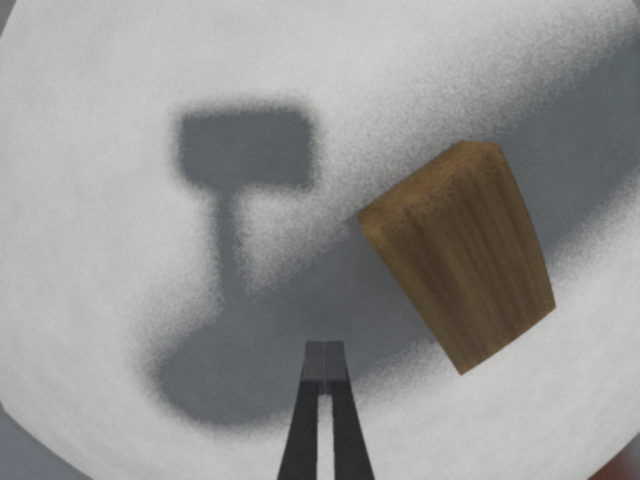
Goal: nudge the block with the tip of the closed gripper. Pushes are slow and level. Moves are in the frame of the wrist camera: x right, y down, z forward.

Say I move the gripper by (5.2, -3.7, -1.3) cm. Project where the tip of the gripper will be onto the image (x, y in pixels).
(445, 271)

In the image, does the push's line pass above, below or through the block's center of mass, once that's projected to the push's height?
Through it

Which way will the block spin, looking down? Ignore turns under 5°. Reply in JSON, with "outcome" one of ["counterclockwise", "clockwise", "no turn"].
{"outcome": "no turn"}
